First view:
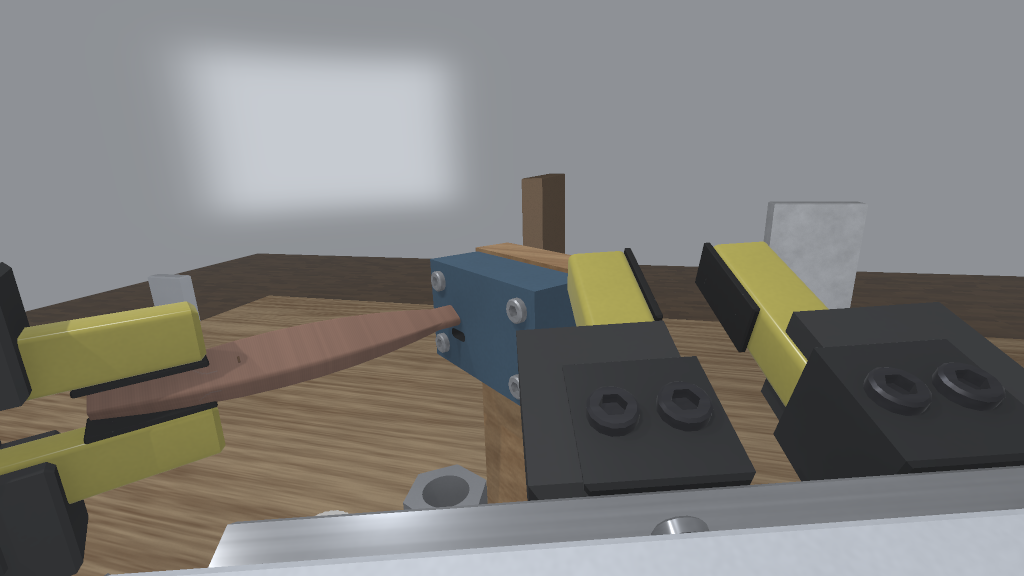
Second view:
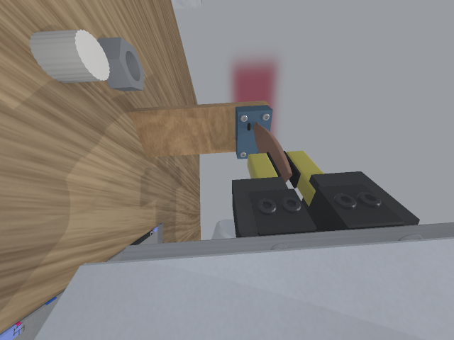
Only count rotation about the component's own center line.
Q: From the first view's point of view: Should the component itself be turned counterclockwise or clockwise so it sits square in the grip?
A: Counterclockwise

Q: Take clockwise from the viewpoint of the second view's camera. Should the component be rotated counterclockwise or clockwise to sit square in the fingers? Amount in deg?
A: Counterclockwise, 28.3°

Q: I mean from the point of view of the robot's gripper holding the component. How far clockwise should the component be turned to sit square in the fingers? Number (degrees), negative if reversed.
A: -28.3

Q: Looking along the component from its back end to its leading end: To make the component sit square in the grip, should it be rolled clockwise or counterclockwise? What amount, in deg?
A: Counterclockwise, 28.3°
